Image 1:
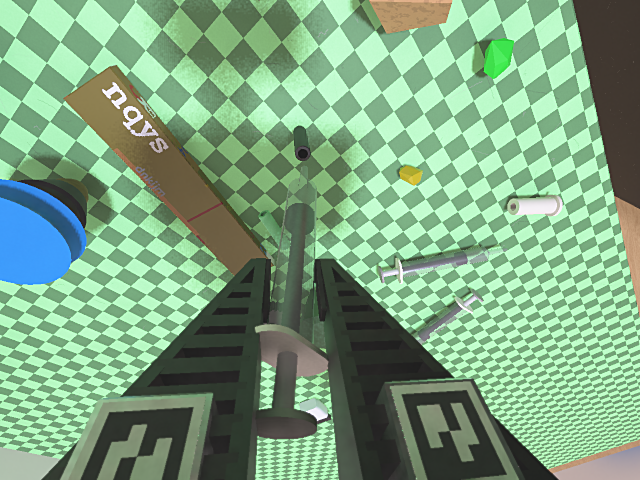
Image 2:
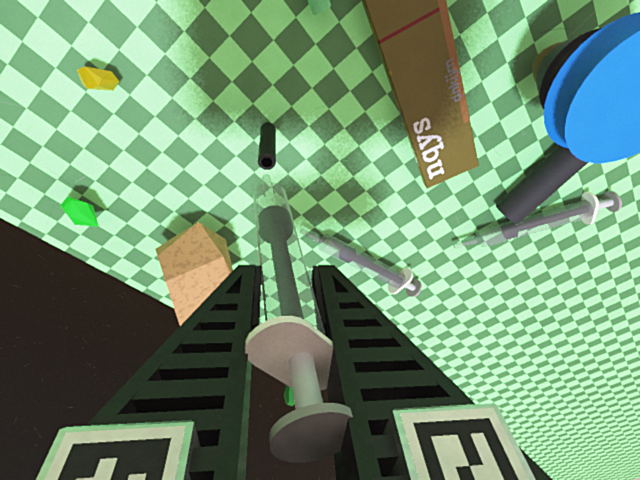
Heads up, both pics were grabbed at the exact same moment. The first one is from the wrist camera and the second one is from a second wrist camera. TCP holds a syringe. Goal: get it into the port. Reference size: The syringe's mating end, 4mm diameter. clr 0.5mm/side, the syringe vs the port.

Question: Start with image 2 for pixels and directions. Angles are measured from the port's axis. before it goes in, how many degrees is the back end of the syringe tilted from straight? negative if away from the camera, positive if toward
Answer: +7°
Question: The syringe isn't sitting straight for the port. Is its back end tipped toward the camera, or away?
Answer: Toward
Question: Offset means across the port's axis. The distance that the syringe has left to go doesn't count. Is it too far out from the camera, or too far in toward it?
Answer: Too far in toward the camera, 1 mm.
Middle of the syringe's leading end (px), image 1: (304, 168)
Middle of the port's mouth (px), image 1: (302, 153)
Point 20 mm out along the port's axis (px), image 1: (305, 169)
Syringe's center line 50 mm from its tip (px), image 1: (297, 242)
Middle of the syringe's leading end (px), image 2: (266, 177)
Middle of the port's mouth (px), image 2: (266, 162)
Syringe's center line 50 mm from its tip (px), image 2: (279, 246)
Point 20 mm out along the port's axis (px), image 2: (265, 186)
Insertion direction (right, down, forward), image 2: [-0.10, -0.64, 0.76]
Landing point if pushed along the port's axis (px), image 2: (266, 159)
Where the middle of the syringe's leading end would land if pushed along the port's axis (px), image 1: (302, 156)
